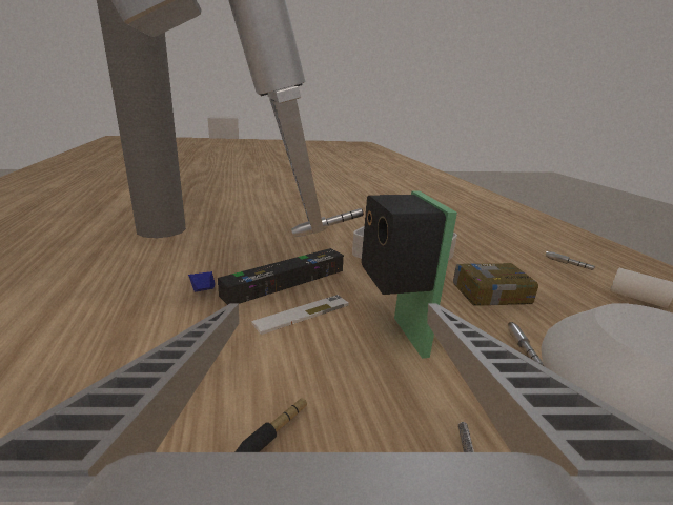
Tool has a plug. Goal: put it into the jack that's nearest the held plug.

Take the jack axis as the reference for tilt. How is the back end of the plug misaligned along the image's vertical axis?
Tilted down

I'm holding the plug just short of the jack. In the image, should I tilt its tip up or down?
Down

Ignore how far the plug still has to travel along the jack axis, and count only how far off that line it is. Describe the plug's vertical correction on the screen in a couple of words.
Move it down

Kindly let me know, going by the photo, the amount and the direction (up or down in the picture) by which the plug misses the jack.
Up, 5.0 mm

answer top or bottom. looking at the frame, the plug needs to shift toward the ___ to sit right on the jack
bottom

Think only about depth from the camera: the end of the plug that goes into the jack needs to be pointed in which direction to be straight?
Away from the camera
